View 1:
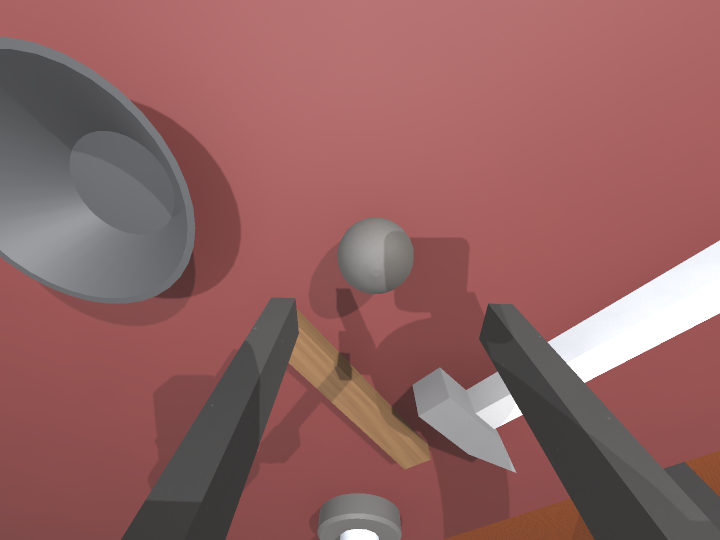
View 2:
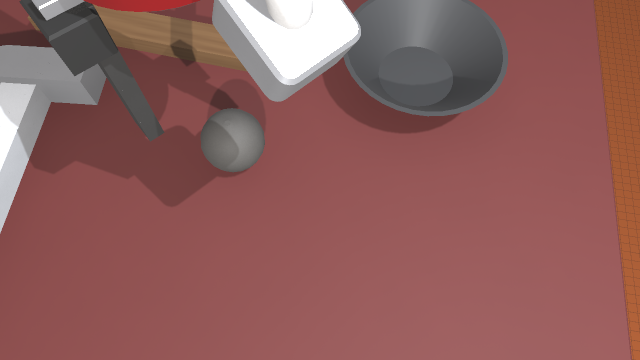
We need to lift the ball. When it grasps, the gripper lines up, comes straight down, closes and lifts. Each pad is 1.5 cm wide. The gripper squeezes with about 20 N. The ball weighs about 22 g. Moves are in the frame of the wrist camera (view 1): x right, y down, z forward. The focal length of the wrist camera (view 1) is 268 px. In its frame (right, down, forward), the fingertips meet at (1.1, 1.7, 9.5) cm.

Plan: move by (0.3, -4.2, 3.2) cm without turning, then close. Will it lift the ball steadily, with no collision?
No

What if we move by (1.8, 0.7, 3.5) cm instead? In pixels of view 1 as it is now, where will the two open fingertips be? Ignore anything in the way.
(351, 318) and (487, 322)

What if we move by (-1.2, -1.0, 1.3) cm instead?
(276, 286) and (439, 290)

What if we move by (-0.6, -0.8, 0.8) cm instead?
(285, 291) and (457, 296)

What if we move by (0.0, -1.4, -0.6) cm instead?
(292, 276) and (489, 281)

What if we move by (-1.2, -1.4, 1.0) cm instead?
(273, 276) and (439, 280)

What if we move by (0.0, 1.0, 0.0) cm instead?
(297, 343) and (482, 349)

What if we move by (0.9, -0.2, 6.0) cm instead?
(336, 294) and (450, 297)
